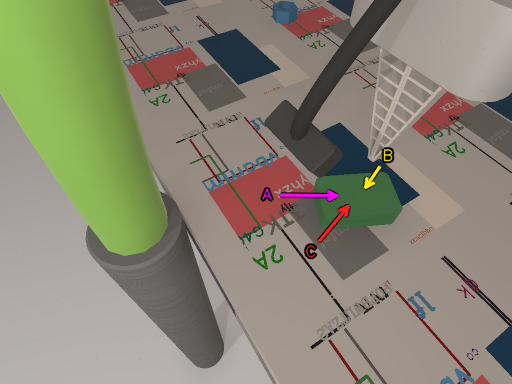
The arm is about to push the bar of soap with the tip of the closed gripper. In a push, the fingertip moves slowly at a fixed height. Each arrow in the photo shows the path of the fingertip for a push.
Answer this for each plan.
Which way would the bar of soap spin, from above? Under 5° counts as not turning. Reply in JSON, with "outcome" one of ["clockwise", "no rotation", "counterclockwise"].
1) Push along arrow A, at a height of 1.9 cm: {"outcome": "no rotation"}
